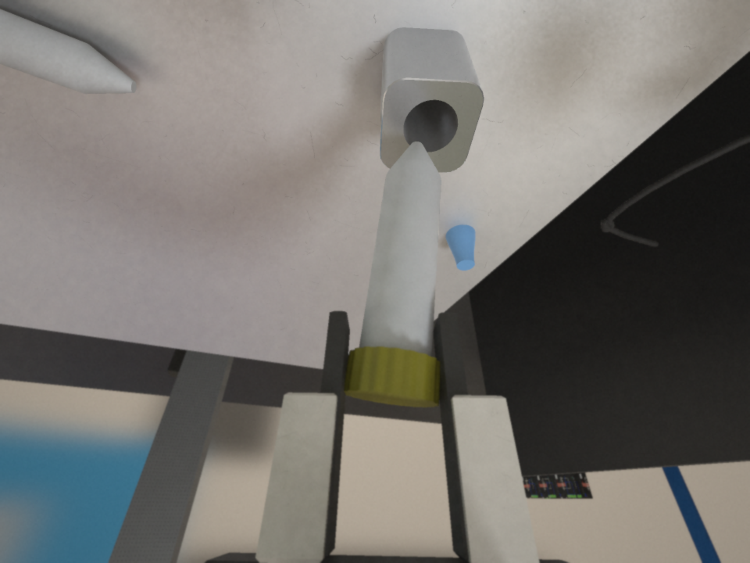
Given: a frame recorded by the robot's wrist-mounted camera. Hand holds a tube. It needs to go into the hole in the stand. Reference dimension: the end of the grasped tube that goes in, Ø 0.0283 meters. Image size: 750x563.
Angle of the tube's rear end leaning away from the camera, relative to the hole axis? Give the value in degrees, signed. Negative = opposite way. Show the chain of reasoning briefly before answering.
Tip at [416, 146]
50 mm back along its center line: [408, 221]
If it were straight, that would be at [422, 211]
The difference has a component of 9.0 px further from the camera
At about 1.58 px/mm, that's 9.0 / 1.58 = 5.7 mm
Its rear end leans asin(5.7 / 50) = 7° that way, so its tip points nearer to the camera
Answer: 7
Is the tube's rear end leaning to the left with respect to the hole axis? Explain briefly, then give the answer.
Tip at [416, 146]
50 mm back along its center line: [408, 221]
If it were straight, that would be at [422, 211]
The difference has a component of 15.5 px to the left
At about 2.18 px/mm, that's 15.5 / 2.18 = 7.1 mm
Its rear end leans asin(7.1 / 50) = 8° that way, so its tip points to the right
Answer: Yes
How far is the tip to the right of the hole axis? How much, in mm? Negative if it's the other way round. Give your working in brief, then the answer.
Tip at [416, 146], hole at [430, 127]
Gap along the axis ≈ 10.0 mm
Pushed straight in, it lands at [415, 136]
Its miss has a component of 15.6 px to the left
Scale that way ≈ 1.85 px/mm
Offset = 15.6 / 1.85 = 8.4 mm
Answer: -8.4
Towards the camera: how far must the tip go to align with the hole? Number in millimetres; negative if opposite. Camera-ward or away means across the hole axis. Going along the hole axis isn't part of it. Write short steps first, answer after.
Tip at [416, 146], hole at [430, 127]
Gap along the axis ≈ 10.0 mm
Pushed straight in, it lands at [415, 136]
Its miss has a component of 5.4 px further from the camera
Scale that way ≈ 1.7 px/mm
Offset = 5.4 / 1.7 = 3.2 mm
Answer: 3.2
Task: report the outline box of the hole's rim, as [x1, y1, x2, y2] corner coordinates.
[403, 99, 457, 152]
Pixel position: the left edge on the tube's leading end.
[410, 147]
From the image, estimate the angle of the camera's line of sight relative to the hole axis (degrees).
31°
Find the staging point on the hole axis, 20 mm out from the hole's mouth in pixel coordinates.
[433, 149]
